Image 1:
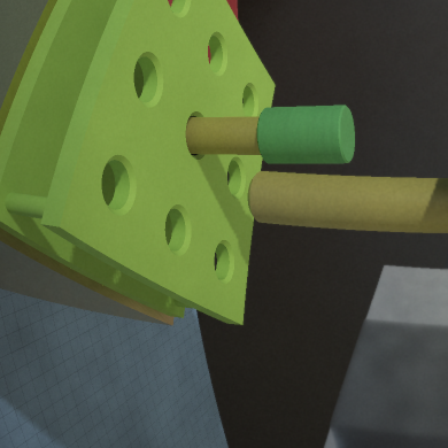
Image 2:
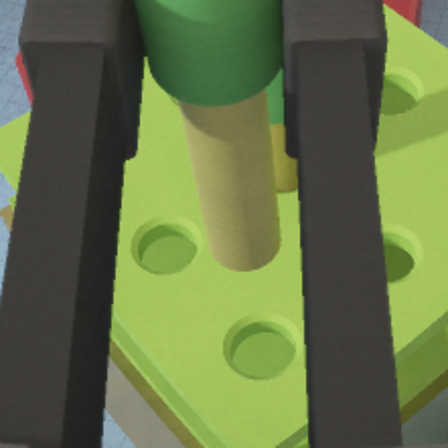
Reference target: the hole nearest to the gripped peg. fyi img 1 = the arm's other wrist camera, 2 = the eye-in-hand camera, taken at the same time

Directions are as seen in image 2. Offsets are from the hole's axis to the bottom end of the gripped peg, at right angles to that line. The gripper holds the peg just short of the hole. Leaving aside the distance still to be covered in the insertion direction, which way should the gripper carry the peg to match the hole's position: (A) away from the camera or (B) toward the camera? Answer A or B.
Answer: A

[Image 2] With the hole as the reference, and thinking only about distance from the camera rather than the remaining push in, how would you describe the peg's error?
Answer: Closer to the camera than the target

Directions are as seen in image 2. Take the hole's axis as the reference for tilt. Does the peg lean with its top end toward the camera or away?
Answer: toward

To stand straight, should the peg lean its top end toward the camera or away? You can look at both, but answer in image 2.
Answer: away

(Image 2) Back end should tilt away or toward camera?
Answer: away
